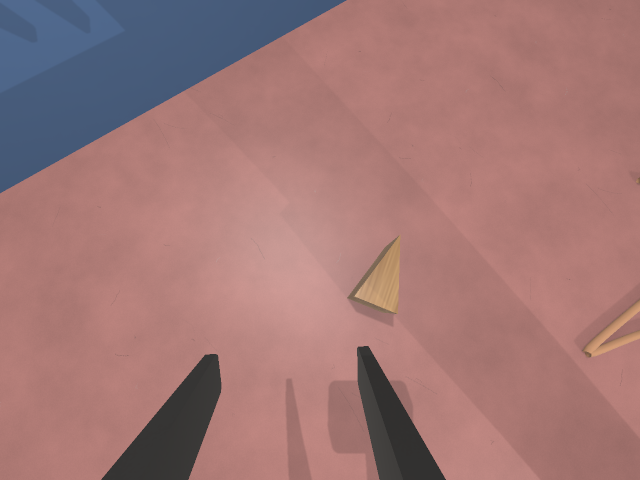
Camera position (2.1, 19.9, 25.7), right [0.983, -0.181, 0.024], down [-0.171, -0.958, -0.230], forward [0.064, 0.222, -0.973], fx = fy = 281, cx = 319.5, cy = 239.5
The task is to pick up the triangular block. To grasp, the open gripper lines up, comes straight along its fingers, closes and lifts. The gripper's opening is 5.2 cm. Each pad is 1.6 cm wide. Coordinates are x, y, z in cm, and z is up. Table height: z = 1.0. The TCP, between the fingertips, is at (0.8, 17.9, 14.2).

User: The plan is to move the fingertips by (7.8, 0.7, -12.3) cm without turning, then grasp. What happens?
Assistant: A finger hits the triangular block on the way in.
